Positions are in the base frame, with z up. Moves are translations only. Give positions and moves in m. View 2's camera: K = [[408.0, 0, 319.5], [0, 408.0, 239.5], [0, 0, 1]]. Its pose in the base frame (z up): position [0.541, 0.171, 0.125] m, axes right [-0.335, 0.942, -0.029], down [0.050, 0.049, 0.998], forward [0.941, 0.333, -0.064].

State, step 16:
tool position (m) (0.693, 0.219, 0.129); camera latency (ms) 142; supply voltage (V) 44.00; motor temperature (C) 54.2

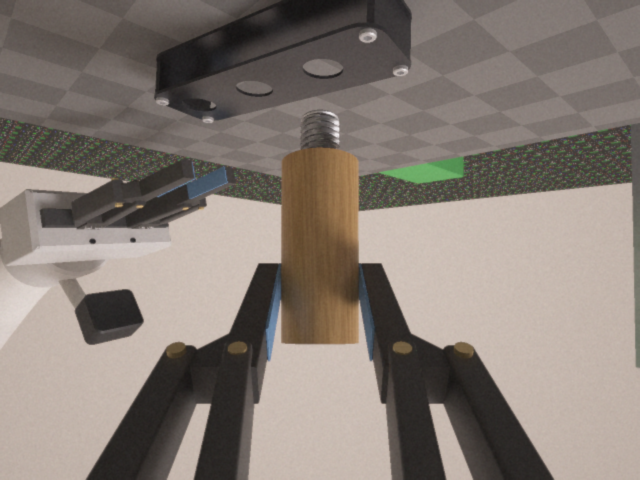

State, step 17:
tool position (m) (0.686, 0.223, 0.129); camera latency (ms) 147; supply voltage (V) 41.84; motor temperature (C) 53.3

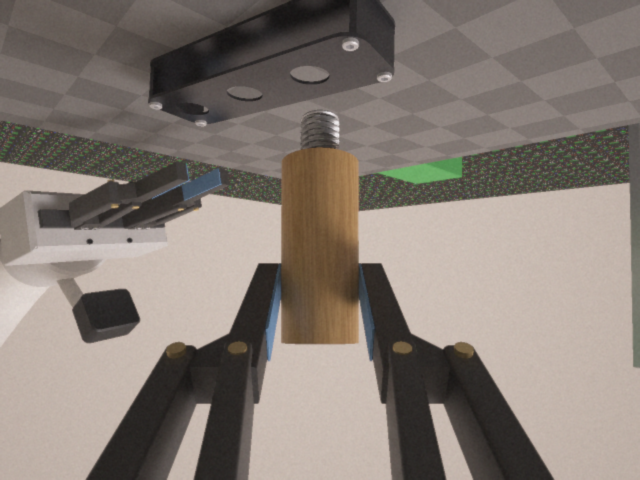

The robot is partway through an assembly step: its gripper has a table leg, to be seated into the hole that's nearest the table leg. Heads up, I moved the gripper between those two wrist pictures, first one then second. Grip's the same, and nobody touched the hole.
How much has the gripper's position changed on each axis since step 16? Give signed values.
(-0.007, 0.004, 0.000)

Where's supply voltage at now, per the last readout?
41.84 V
